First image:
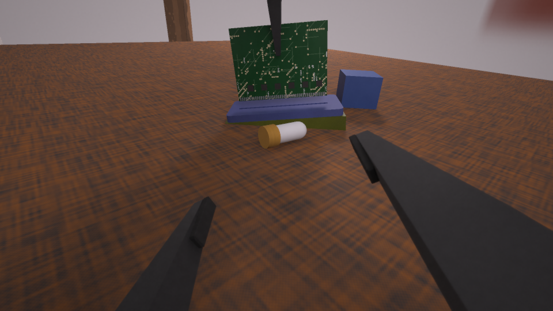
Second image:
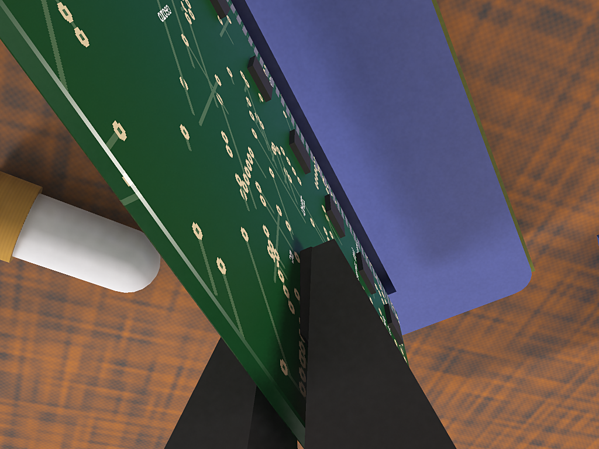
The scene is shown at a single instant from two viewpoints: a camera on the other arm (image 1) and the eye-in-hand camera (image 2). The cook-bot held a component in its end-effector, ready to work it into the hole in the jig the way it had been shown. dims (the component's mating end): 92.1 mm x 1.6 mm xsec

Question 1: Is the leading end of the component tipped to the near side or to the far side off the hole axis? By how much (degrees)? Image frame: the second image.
0.0°
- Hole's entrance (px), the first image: [282, 105]
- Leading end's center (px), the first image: [282, 98]
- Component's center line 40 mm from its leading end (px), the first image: [279, 58]
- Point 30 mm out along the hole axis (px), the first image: [280, 77]
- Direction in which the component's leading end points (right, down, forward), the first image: [0.08, 0.88, 0.46]
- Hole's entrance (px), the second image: [302, 128]
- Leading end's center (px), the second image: [303, 144]
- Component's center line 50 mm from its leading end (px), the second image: [305, 306]
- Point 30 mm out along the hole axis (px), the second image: [302, 196]
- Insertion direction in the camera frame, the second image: [0.00, -0.50, 0.87]
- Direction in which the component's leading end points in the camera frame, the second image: [0.00, -0.50, 0.86]
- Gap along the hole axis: 8.1 mm
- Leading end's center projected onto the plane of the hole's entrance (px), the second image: [302, 129]
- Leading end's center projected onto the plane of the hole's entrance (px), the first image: [283, 105]
